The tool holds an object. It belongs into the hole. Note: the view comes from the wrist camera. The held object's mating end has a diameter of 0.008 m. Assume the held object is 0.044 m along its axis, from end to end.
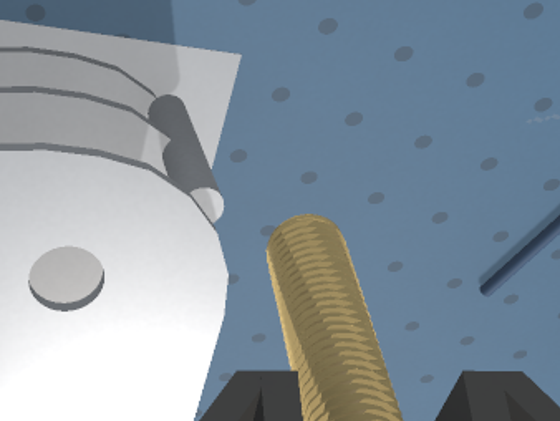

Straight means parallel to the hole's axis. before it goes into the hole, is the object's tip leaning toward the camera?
no
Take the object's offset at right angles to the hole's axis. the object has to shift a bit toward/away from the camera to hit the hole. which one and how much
away, 4.0 mm
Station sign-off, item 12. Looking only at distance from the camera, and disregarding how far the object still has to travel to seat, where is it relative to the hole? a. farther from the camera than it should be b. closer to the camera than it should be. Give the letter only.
b
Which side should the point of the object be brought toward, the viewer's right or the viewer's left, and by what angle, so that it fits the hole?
The viewer's left, 6.1°
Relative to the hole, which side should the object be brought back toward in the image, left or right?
Left
